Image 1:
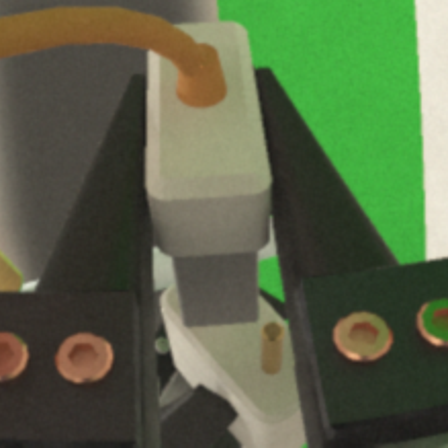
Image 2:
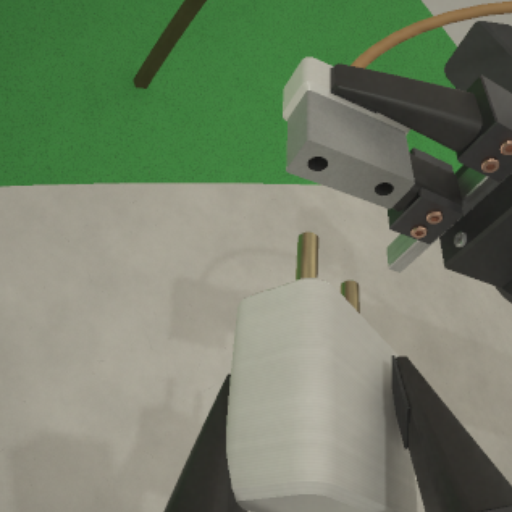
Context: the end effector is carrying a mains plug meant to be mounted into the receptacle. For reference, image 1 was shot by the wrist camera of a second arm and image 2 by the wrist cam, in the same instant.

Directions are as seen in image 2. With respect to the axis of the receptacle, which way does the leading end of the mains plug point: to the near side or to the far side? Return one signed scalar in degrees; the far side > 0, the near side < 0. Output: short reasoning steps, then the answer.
If it were straight, the mains plug would be seen about 54° from end-on
It's seen about 52° from end-on
Its back end leans 54 - 52 = 2° to the near side, so its leading end points to the far side
Answer: +2
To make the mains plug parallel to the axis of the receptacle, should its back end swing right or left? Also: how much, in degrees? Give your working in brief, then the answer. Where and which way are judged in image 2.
Leading end at (330, 261)
50 mm back along its center line: (330, 491)
If it were straight, that would be at (346, 492)
The difference has a component of 14.7 px left
At about 5.69 px/mm, that's 14.7 / 5.69 = 2.6 mm
Its back end leans asin(2.6 / 50) = 3° that way, so its leading end points right
Answer: right, 3 deg
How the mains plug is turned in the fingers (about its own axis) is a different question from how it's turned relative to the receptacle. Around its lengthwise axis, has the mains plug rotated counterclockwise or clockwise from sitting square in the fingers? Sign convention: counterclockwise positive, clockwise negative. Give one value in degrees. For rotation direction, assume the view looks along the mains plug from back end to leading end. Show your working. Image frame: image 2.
Across its leading end, its midline runs from (321, 264) to (338, 259)
Square in the fingers, that would run from (320, 262) to (339, 261)
So it's rolled about 27° counterclockwise
Answer: +27
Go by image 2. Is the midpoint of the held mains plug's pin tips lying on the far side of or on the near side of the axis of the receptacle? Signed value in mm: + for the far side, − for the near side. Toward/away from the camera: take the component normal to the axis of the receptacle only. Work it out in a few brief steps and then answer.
Image 2: leading end at (330, 261), receptacle at (351, 176)
Image 1: leading end at (241, 296), receptacle at (213, 245)
Let g be the gap along the axis, d the offset away from image 2's camera, and s the offset to the right in image 2
s ≈ -6.3 mm
In image 2 it looks 18.0 mm out along the axis: 0.71 g + 0.7 d + 0.02 s = 18.0
In image 1 it looks 4.3 mm across the axis (right is positive): 0.84 d - 0.54 s = 4.3
Solving: g = 24.5 mm, d = 1.1 mm
Answer: +1.1
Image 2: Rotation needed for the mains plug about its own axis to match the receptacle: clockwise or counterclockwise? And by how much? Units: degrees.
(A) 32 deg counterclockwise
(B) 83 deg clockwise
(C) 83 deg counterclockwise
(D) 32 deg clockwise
A
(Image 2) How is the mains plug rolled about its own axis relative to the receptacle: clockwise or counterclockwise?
clockwise
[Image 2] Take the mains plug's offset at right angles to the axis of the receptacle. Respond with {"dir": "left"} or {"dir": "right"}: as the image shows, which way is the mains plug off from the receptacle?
{"dir": "left"}
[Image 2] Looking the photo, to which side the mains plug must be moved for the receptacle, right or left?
Right
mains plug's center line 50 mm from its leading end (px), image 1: (245, 386)
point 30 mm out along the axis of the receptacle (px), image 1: (222, 332)
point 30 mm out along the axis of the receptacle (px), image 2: (360, 278)
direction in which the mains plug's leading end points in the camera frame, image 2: [-0.06, -0.82, 0.57]
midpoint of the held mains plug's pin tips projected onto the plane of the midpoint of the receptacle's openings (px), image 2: (326, 181)
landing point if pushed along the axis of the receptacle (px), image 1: (237, 221)
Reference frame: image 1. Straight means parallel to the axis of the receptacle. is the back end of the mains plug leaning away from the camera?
yes
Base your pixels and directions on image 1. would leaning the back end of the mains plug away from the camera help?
no
